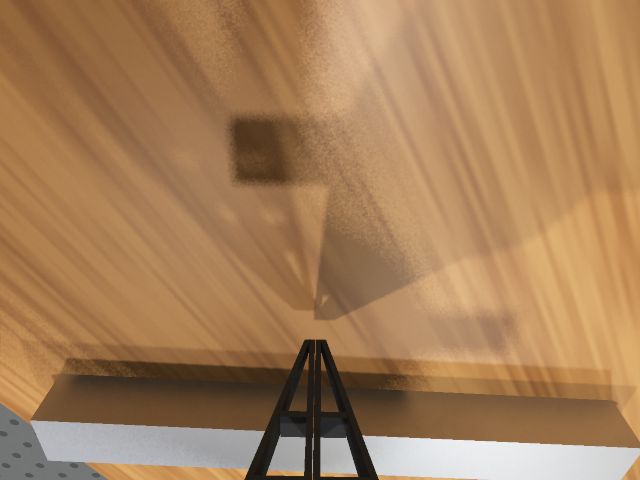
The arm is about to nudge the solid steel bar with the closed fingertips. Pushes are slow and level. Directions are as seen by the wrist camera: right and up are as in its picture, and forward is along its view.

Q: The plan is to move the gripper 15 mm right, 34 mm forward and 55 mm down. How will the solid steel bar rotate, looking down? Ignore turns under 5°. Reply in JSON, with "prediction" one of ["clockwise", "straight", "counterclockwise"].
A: {"prediction": "straight"}

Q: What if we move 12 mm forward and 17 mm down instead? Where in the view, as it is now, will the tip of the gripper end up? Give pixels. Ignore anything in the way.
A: (315, 387)

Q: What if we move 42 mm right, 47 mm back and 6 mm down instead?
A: (514, 426)

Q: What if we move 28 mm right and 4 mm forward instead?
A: (403, 341)

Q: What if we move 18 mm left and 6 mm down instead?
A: (256, 363)

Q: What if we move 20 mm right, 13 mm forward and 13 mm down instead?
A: (375, 373)
